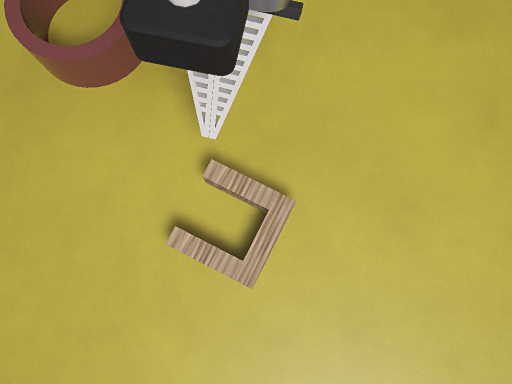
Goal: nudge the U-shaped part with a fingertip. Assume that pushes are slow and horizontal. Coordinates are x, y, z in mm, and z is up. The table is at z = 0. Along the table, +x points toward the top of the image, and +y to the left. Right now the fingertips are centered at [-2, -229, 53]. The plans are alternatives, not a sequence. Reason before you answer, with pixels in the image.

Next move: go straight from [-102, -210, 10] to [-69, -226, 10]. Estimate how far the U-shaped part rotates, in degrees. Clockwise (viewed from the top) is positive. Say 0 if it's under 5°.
Center of mass: [239, 228]
Path: [186, 285] to [209, 240]
Looking along the push, its line passes 16 mm left of the center of mass.
Pushing on the left turns it clockwise.
Answer: 12

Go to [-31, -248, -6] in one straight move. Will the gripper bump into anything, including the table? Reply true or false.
Path of the gripper's tip: [209, 136] to [240, 193]
Height above the table: 53 mm to -6 mm
After 34 mm, a finger hits the U-shaped part at [220, 163].
Answer: true

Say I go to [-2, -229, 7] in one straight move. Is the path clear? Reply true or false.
Path of the gripper's tip: [209, 136] to [215, 154]
Height above the table: 53 mm to 7 mm
Nothing is in the way.
Answer: true

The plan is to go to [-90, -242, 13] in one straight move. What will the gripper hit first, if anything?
Path of the gripper's tip: [209, 136] to [230, 268]
Height above the table: 53 mm to 13 mm
After 83 mm, a finger hits the U-shaped part at [220, 250].
Answer: The U-shaped part

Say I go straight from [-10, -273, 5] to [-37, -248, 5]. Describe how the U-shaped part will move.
Center of mass: [239, 228]
Path: [271, 165] to [240, 200]
Looking along the push, its line passes 15 mm right of the center of mass.
Pushing on the right turns it counterclockwise.
Answer: It slides, and turns counterclockwise by about 10° (seen from above).

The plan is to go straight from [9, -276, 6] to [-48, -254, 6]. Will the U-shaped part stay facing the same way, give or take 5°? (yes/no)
Center of mass: [239, 228]
Path: [275, 141] to [247, 212]
Looking along the push, its line passes 1 mm left of the center of mass.
That leaves almost no lever to turn it.
Answer: yes
